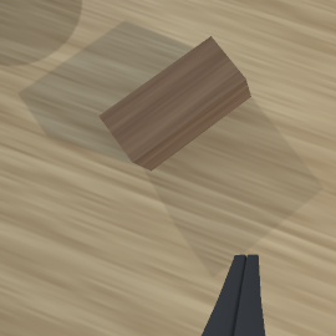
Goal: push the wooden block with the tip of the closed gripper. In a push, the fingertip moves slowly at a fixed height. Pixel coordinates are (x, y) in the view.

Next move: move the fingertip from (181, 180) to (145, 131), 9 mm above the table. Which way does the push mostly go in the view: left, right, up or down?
up

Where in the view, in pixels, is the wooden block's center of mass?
(180, 105)

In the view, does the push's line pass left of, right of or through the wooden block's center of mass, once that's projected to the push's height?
Left of it

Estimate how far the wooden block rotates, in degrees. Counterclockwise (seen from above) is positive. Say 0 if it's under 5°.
-27
